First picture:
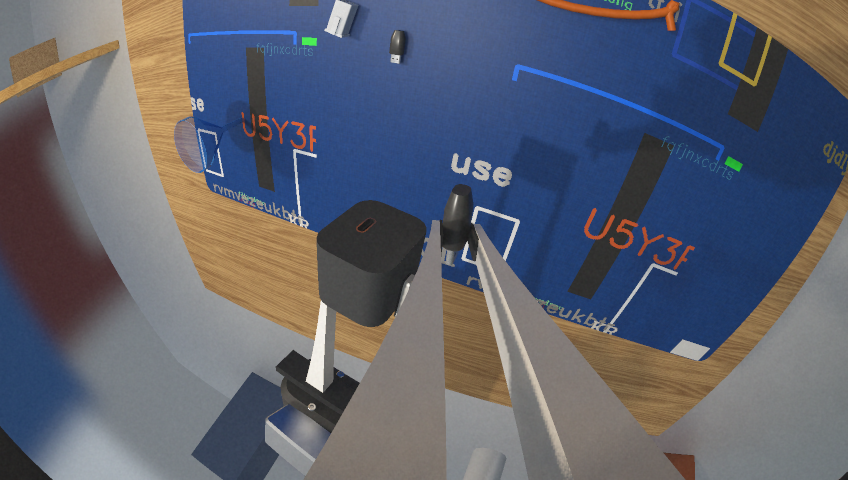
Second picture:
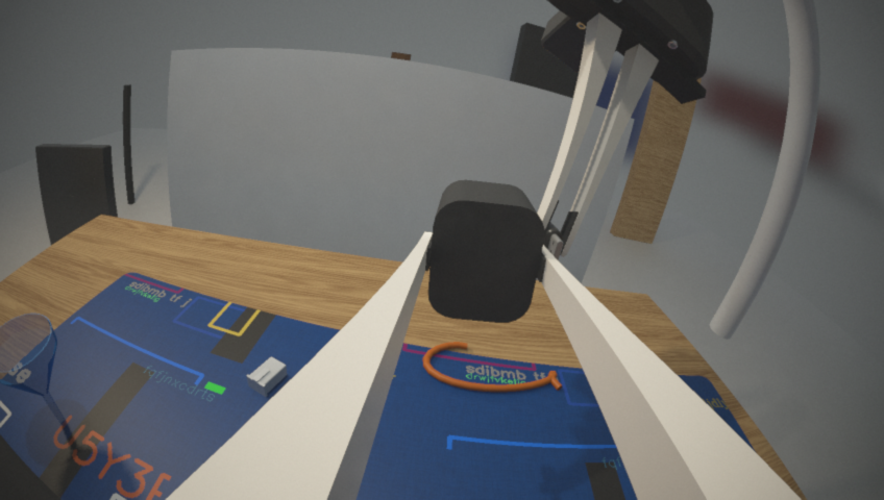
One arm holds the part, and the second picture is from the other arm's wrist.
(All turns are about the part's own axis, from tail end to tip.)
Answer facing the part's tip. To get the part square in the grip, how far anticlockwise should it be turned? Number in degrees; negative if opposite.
-18
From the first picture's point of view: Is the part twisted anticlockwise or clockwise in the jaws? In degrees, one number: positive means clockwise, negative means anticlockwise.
18
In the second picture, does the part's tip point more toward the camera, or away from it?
Toward
